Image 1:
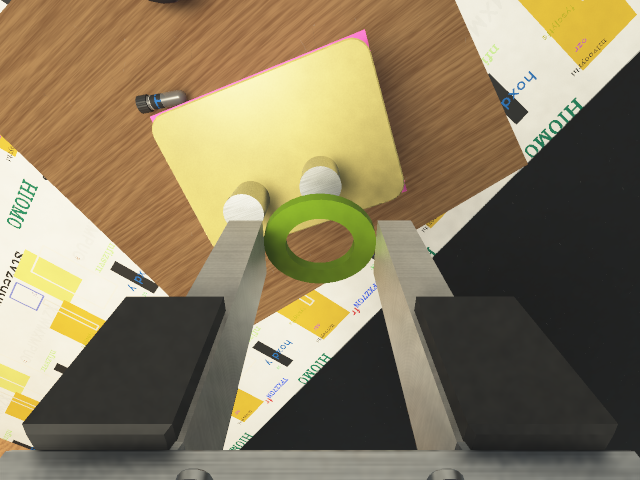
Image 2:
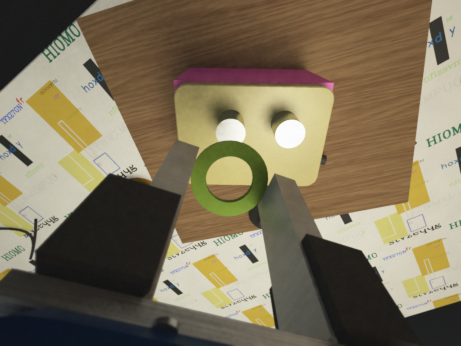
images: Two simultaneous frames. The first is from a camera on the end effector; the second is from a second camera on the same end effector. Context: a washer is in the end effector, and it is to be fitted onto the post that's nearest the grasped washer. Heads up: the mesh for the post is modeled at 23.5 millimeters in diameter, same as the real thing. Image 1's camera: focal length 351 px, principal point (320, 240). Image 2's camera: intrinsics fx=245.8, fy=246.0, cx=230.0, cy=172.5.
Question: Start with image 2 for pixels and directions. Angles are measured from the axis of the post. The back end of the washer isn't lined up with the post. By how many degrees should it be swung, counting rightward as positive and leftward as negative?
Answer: -5°

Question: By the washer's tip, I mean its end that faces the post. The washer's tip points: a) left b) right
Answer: a

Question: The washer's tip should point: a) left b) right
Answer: b

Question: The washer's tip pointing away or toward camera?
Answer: away

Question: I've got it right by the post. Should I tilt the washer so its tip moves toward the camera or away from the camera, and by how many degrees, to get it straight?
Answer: Tip toward the camera, 15°
